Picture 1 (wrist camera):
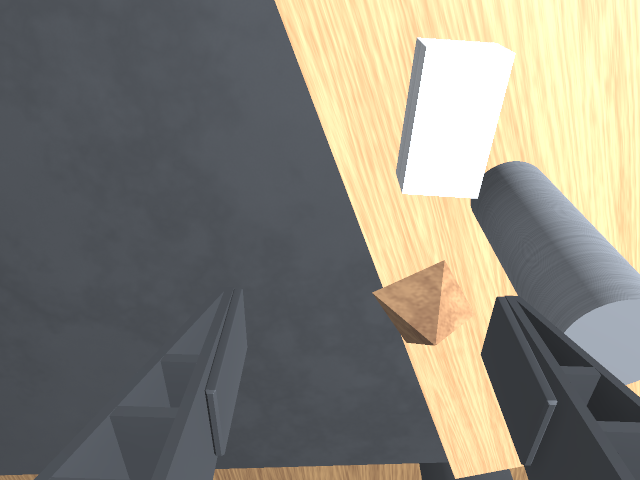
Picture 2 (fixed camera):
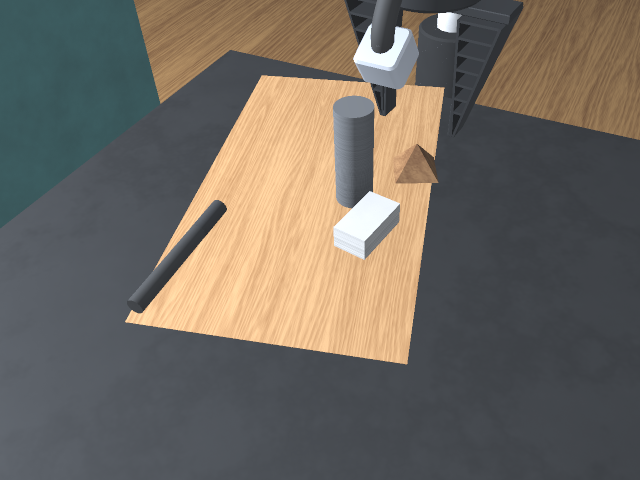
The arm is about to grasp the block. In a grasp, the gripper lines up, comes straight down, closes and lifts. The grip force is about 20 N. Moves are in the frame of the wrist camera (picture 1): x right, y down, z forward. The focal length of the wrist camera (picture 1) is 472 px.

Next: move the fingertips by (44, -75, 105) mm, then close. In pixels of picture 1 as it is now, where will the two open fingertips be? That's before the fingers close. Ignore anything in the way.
(382, 108) and (502, 112)

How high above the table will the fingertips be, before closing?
5 mm

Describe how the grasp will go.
It's held firmly, and lifts cleanly.

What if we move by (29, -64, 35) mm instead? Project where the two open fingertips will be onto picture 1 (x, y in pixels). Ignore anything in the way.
(361, 81) and (542, 85)

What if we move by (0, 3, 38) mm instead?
(265, 309) and (442, 314)
